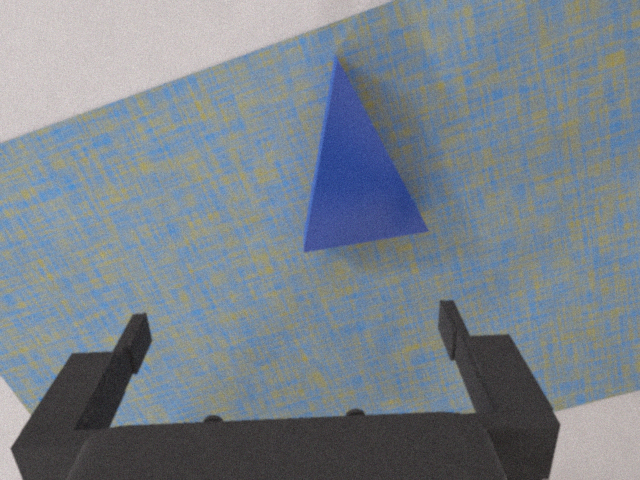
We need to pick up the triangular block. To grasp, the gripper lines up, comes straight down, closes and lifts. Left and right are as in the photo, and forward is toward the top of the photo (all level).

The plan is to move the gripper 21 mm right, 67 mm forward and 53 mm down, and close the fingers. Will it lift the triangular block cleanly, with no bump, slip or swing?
Yes.
